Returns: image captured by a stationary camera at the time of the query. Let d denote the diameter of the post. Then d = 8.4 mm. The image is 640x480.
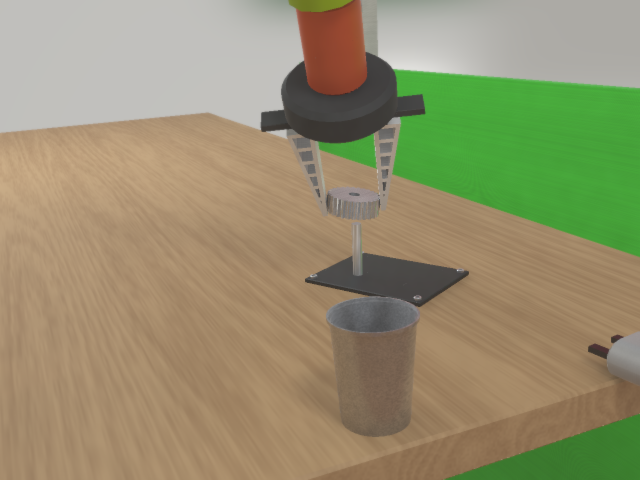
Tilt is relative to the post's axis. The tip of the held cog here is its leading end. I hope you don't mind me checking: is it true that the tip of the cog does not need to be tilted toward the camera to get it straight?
No
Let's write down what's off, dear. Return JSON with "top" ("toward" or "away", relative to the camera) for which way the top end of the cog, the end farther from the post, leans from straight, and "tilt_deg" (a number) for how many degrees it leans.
{"top": "toward", "tilt_deg": 3}
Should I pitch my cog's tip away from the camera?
No.
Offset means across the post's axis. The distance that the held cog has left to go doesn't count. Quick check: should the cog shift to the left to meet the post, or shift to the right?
It should shift to the right.
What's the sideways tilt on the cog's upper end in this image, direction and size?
Right, 8°
